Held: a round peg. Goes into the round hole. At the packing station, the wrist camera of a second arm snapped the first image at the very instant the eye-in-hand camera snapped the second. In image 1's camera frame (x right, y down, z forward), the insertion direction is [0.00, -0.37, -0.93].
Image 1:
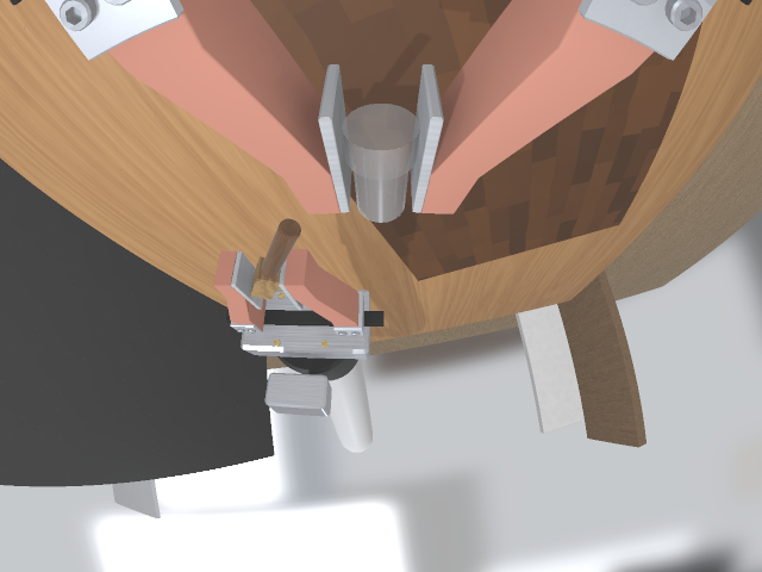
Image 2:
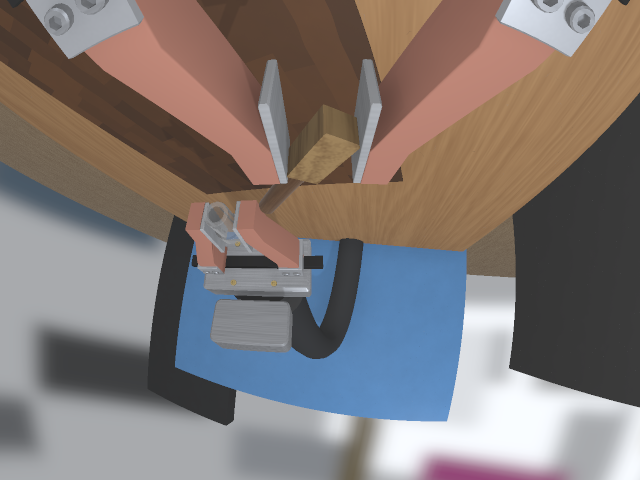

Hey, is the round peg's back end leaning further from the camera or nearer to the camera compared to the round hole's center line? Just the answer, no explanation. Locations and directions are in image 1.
Further
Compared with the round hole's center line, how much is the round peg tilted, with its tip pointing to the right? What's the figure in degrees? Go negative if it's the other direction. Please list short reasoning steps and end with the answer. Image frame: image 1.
Tip at (290, 227)
50 mm back along its center line: (265, 279)
If it were straight, that would be at (317, 284)
The difference has a component of 48.2 px to the left
At about 2.08 px/mm, that's 48.2 / 2.08 = 23.2 mm
Its back end leans asin(23.2 / 50) = 28° that way, so its tip points to the right
Answer: 28
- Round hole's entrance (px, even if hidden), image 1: (380, 203)
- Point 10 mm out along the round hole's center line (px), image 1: (380, 222)
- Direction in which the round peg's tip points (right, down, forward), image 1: [0.48, -0.32, -0.82]
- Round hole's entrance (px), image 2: (215, 213)
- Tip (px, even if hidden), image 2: (266, 206)
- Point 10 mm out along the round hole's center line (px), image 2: (208, 206)
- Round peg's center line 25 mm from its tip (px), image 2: (287, 183)
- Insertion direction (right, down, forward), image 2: [0.00, 0.27, 0.96]
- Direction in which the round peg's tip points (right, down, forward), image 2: [-0.48, 0.24, 0.84]
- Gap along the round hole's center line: 10.4 mm
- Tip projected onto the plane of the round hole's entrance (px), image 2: (270, 214)
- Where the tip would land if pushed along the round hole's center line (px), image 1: (282, 209)
